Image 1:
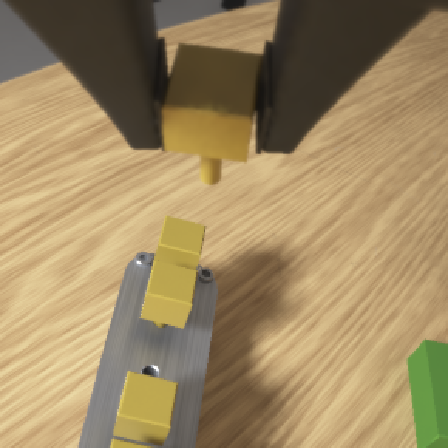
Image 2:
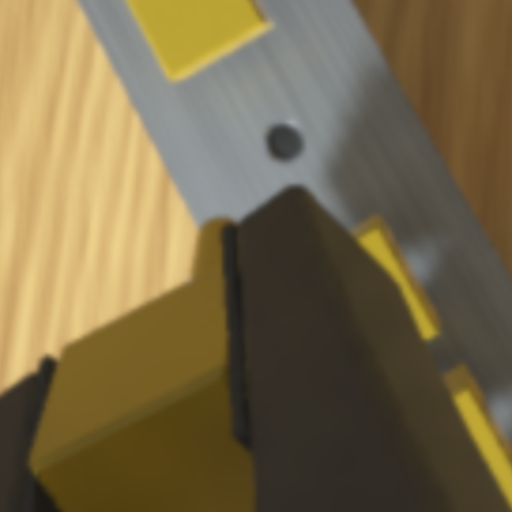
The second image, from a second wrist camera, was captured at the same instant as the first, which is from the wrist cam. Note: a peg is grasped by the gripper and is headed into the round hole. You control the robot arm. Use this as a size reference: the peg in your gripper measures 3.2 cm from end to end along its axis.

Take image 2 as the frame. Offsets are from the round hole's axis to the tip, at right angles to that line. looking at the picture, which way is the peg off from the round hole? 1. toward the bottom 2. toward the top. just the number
1
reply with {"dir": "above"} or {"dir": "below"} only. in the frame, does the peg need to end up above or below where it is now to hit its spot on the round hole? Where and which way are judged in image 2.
{"dir": "above"}
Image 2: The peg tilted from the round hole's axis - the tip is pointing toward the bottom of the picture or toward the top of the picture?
Up
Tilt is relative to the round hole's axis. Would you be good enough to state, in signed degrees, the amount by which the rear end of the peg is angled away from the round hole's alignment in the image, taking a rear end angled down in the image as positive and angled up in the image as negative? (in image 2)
+23°
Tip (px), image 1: (210, 175)
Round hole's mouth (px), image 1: (150, 372)
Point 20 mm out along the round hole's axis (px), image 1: (161, 338)
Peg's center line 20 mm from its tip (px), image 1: (212, 120)
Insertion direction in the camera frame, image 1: [-0.24, 0.60, 0.76]
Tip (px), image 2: (222, 240)
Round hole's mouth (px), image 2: (284, 141)
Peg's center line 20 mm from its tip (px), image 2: (202, 389)
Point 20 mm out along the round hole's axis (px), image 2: (272, 150)
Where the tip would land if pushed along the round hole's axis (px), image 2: (291, 168)
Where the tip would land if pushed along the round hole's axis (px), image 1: (145, 381)
